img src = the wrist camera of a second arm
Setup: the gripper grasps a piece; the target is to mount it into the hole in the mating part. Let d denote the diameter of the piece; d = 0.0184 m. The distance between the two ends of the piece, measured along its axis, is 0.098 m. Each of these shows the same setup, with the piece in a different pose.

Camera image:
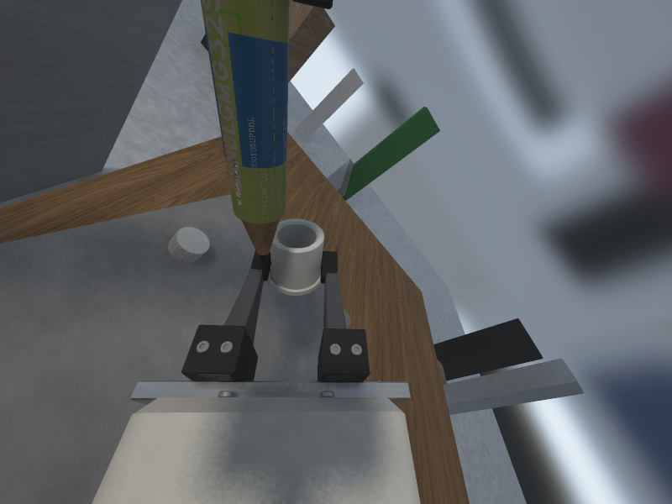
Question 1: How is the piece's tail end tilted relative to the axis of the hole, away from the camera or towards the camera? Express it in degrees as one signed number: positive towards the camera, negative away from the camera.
1
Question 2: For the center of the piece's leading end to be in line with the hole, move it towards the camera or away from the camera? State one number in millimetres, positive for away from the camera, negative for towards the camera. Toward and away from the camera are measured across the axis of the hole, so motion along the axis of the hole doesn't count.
21.7
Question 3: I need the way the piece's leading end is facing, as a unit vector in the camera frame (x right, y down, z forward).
[-0.16, 0.73, 0.66]

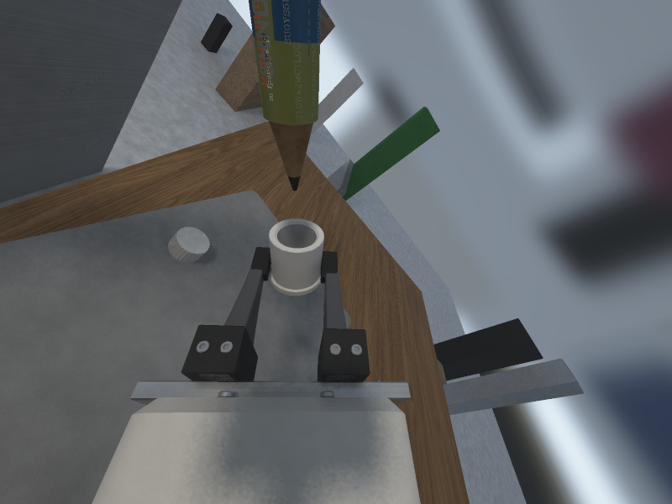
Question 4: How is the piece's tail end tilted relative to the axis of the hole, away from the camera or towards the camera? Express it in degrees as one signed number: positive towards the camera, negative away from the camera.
3
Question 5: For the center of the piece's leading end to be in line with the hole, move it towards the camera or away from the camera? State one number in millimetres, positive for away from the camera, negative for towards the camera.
7.8
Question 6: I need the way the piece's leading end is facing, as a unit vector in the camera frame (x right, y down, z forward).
[-0.08, 0.71, 0.70]

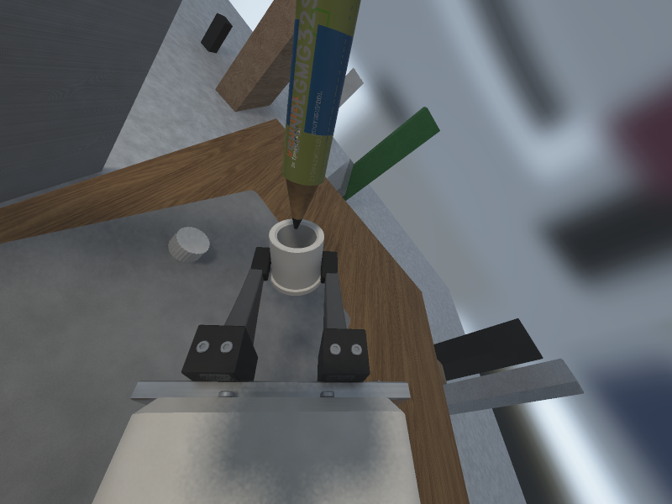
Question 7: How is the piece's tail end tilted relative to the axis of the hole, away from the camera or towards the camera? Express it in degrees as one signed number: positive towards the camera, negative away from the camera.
-2
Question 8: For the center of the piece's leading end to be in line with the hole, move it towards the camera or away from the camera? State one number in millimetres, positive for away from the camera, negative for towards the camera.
2.2
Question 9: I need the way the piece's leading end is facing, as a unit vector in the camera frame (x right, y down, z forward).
[-0.22, 0.75, 0.62]
